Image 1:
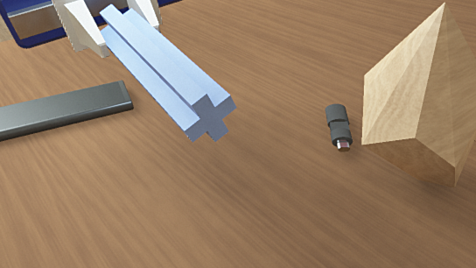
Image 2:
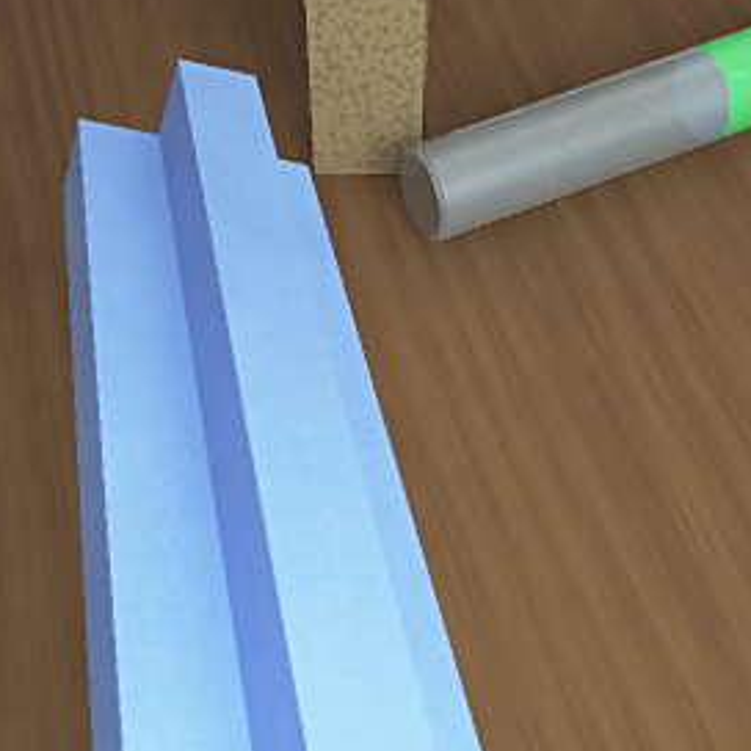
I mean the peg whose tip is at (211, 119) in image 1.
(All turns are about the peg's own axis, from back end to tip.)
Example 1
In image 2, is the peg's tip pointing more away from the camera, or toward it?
Away
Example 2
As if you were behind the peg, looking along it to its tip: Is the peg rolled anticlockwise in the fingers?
No
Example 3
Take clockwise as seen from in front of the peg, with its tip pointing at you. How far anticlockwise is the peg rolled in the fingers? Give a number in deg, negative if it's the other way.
16
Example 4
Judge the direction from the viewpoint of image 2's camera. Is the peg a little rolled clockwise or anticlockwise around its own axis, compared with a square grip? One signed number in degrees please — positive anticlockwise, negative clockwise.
-16
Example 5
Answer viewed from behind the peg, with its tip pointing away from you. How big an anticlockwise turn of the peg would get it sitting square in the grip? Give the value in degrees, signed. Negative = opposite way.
16
